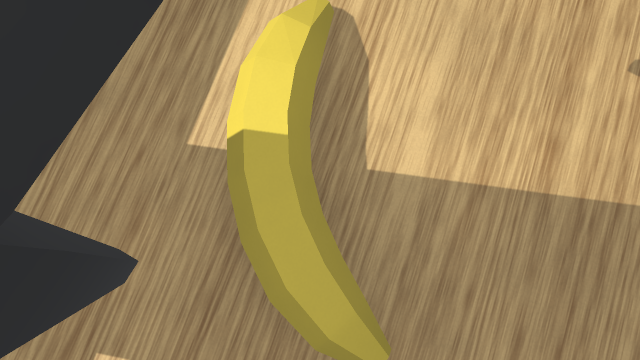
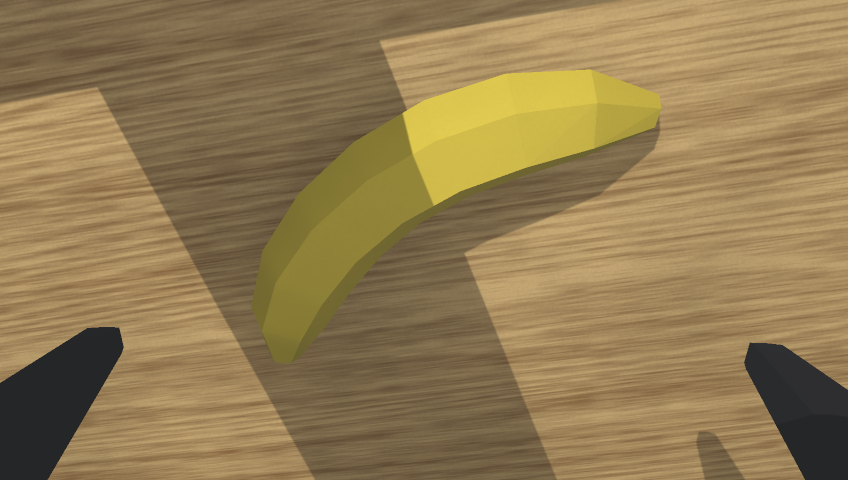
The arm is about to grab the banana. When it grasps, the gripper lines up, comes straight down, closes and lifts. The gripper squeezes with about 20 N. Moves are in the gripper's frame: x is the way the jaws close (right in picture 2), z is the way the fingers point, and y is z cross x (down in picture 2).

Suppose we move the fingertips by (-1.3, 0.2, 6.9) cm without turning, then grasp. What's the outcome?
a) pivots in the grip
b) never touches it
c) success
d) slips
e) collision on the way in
d

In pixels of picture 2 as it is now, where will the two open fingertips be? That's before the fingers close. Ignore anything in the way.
(184, 189) and (584, 197)

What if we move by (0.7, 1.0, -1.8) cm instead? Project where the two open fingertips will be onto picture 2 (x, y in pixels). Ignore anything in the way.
(127, 460) and (825, 479)

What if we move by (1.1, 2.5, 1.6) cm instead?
(233, 392) and (744, 405)

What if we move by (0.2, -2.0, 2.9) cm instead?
(177, 164) and (722, 176)
